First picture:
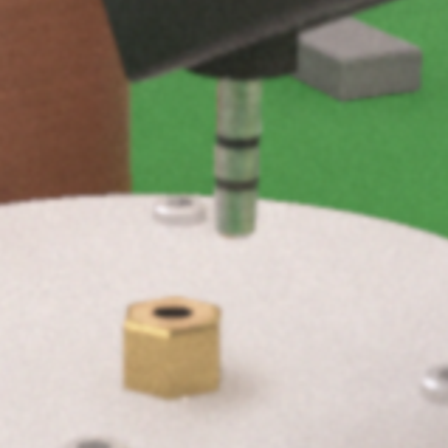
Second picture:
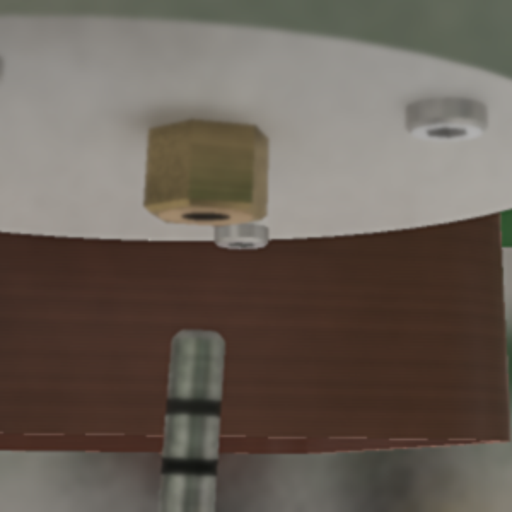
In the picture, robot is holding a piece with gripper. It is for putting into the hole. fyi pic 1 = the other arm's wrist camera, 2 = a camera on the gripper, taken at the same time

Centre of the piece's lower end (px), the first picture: x=235, y=235
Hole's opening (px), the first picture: x=172, y=312
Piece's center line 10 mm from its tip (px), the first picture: x=238, y=116
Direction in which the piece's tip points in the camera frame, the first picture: [0.00, 0.92, 0.40]
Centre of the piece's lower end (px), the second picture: x=199, y=332
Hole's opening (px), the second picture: x=206, y=216
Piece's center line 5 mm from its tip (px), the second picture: x=193, y=412
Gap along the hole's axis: 9.0 mm
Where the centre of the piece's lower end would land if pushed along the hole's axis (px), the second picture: x=205, y=195
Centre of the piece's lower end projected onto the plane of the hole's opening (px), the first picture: x=233, y=337
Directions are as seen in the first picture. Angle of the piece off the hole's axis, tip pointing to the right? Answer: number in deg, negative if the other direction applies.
-1
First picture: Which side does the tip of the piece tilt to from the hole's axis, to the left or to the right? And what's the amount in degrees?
Left, 1 degree
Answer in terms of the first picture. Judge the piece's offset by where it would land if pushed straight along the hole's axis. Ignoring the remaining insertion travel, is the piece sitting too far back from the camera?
No.
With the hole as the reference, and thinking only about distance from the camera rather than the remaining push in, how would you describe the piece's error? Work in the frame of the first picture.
Closer to the camera than the target
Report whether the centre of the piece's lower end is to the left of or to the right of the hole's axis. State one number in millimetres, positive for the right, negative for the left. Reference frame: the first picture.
5.2
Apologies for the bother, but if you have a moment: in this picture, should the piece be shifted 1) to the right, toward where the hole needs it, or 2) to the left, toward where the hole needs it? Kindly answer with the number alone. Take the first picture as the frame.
2
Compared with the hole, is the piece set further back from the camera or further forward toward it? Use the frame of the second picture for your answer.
Further forward
